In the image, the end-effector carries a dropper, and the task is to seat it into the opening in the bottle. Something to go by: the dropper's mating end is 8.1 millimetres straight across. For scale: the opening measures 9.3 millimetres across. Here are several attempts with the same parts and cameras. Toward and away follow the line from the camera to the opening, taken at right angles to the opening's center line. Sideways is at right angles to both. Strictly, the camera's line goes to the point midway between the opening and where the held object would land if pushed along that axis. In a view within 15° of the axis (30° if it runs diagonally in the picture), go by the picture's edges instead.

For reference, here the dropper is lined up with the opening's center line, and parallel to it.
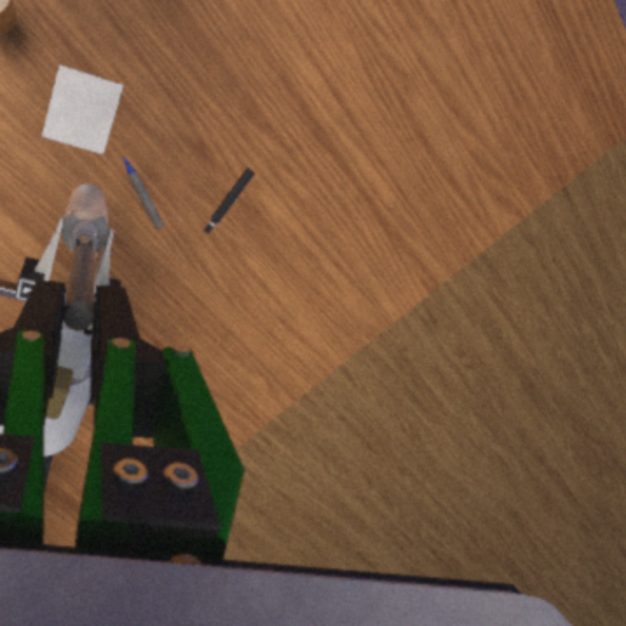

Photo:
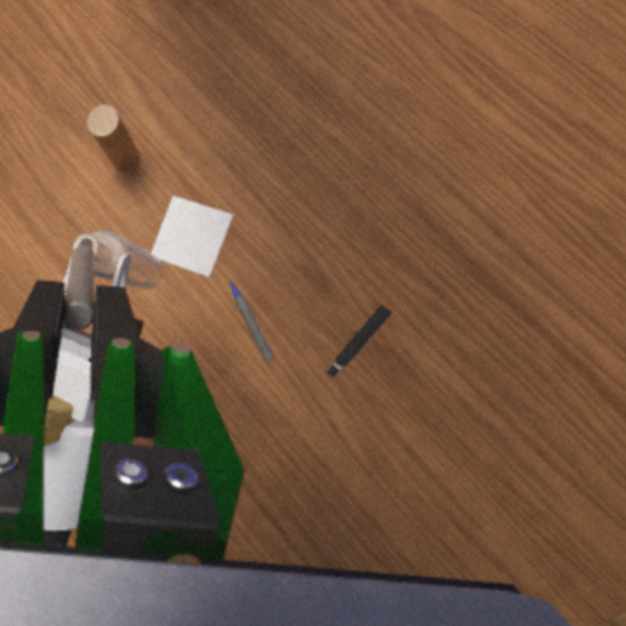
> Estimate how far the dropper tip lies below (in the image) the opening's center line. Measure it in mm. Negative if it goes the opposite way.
-0.9
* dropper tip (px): (84, 244)

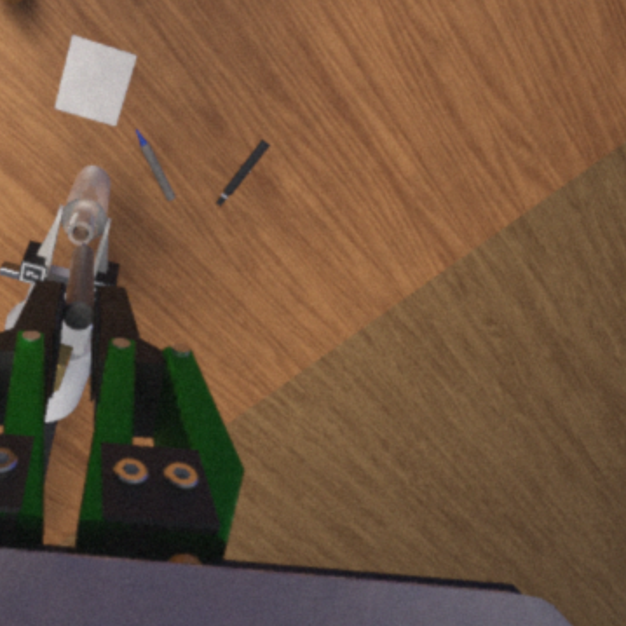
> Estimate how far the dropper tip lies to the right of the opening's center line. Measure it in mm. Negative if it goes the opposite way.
+3.4
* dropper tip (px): (84, 244)

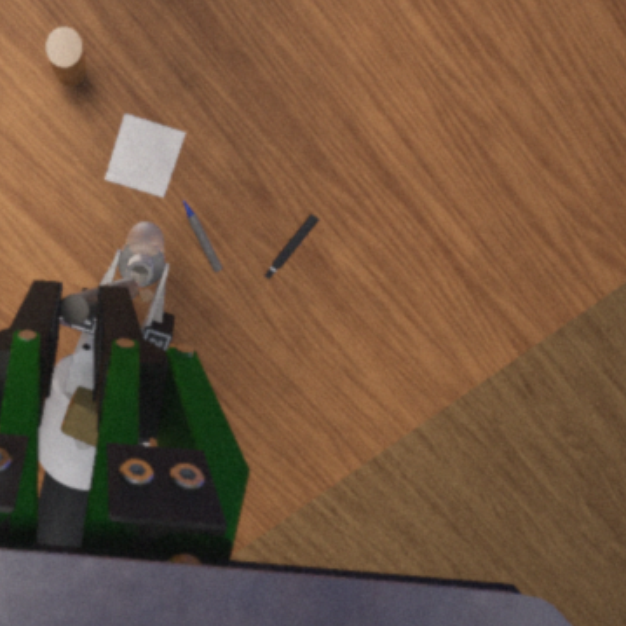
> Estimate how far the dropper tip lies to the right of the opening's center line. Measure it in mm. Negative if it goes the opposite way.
-0.5
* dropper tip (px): (137, 285)

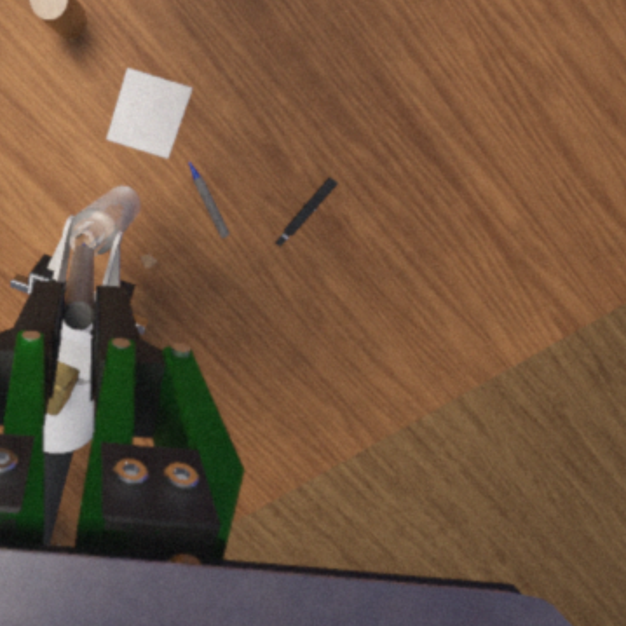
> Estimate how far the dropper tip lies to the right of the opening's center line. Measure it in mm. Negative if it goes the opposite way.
+1.6
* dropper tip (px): (84, 244)

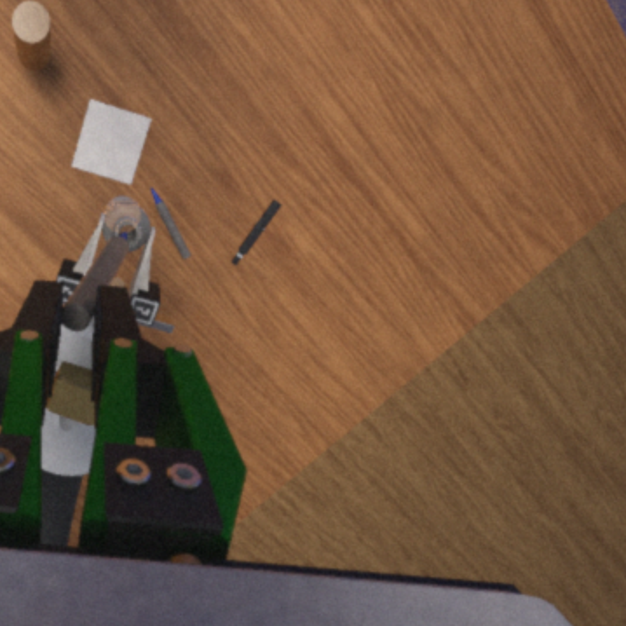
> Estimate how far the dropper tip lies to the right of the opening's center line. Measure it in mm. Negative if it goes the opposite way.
-1.3
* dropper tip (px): (125, 233)

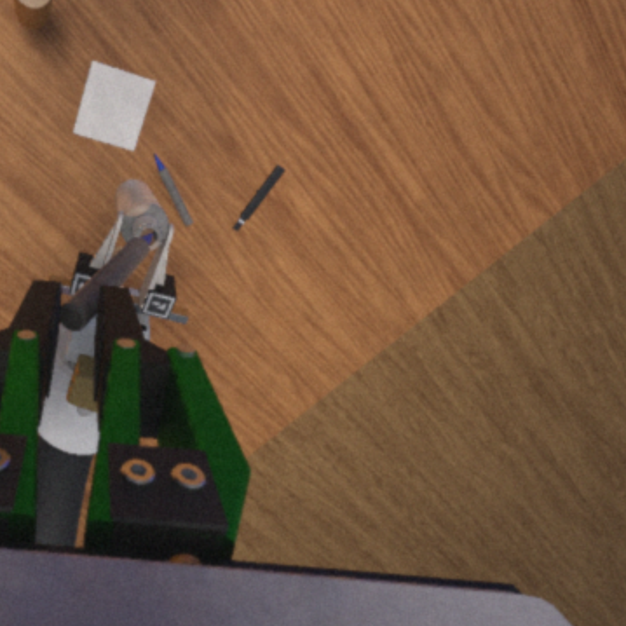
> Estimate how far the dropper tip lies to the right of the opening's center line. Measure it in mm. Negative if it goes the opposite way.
+1.5
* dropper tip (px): (151, 234)

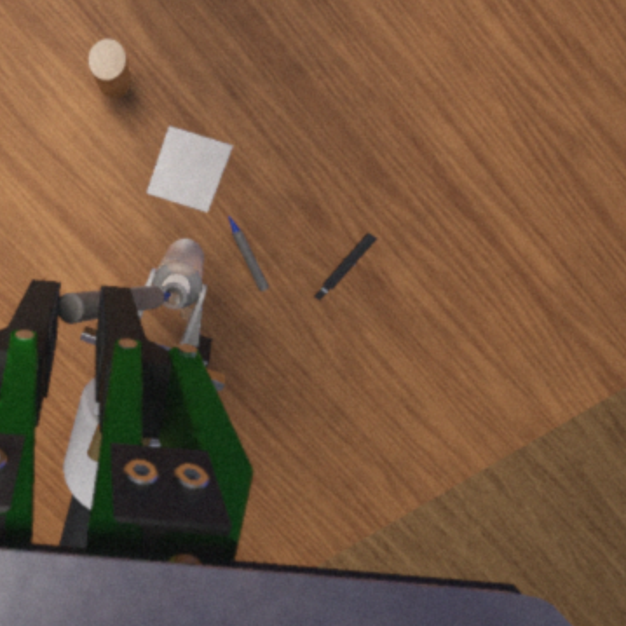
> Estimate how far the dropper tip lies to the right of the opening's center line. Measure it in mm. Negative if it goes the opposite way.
-1.8
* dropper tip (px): (169, 294)
